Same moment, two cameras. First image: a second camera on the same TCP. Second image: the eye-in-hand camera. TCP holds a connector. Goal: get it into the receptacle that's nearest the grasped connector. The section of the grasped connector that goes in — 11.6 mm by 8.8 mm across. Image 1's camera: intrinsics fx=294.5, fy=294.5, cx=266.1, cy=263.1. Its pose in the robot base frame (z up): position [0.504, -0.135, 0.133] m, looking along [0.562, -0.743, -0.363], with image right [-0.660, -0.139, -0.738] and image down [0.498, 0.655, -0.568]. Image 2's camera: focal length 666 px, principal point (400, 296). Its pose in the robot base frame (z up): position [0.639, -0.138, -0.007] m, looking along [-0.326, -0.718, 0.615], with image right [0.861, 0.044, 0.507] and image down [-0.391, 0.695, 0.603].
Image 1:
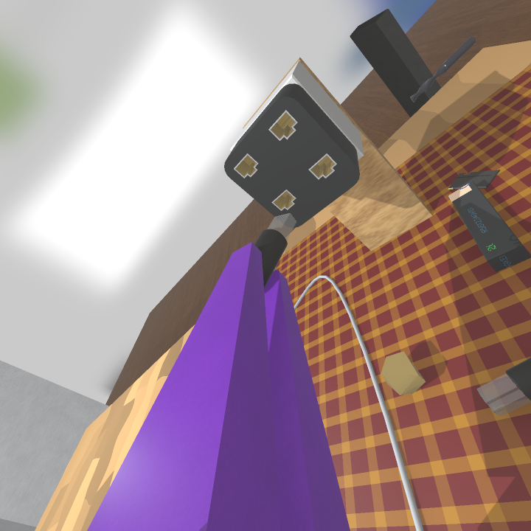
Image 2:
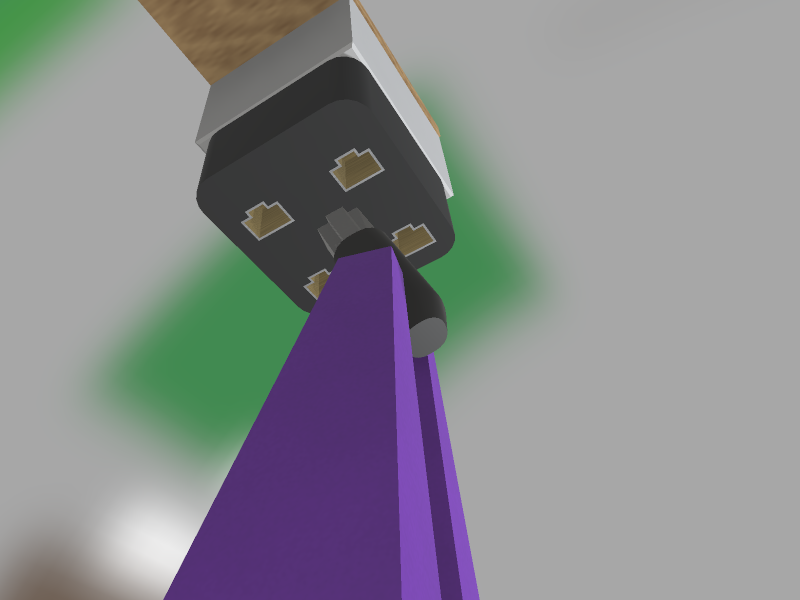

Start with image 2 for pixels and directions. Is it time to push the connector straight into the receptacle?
No. Tilt the connector's rear end 19.1° left and 7.9° away from the camera, pivoting on its tip. Turn it 13.0° counterclockwise, as seen from its rear end. Shift the connector 5 mm right and 2 mm towards the camera. Then push it straight in.
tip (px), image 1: (285, 218)
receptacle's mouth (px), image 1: (283, 200)
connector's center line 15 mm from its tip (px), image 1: (274, 238)
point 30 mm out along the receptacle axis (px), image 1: (276, 228)
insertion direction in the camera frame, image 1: [0.17, -0.68, 0.72]
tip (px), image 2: (341, 227)
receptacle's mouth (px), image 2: (356, 170)
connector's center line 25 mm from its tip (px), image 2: (378, 275)
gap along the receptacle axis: 24 mm
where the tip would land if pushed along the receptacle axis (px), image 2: (340, 176)
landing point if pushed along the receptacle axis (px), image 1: (290, 196)

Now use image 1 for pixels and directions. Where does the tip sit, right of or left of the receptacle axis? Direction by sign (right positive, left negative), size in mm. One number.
4

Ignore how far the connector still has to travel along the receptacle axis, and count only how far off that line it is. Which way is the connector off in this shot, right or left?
It's off to the right.
